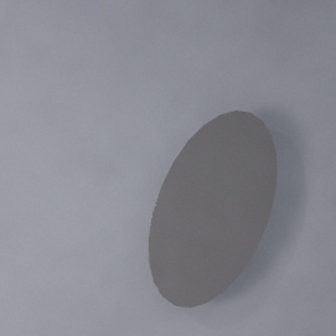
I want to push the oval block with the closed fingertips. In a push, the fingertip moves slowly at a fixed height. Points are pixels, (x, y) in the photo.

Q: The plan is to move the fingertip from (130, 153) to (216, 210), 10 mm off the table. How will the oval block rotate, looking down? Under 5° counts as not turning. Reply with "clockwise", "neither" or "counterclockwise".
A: neither

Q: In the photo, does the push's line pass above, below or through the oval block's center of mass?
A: Through it

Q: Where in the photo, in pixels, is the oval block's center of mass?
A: (211, 208)

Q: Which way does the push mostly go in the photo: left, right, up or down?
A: right
